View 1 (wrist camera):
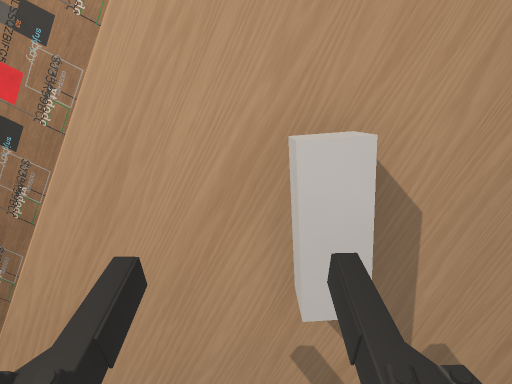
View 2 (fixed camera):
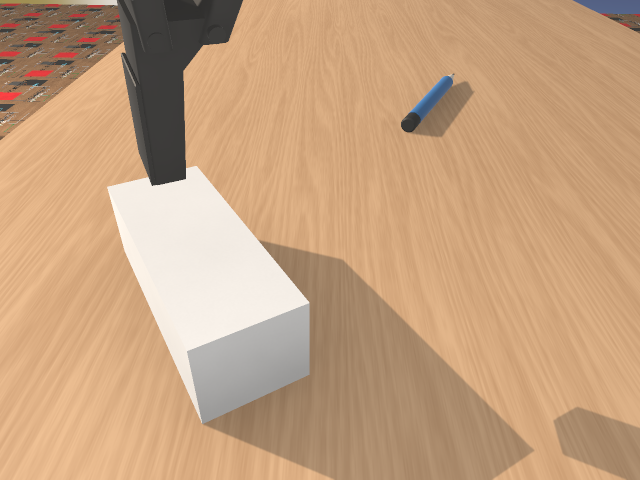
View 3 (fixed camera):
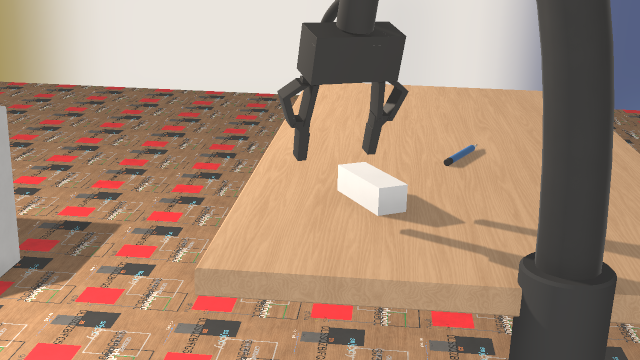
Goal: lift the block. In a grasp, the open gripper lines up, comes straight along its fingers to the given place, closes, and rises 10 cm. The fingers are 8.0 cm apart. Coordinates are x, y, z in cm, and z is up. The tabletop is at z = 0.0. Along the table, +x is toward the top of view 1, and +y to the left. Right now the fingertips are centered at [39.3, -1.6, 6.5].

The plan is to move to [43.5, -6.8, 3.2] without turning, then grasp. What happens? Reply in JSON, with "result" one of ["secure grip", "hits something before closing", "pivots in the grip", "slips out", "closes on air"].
{"result": "secure grip"}
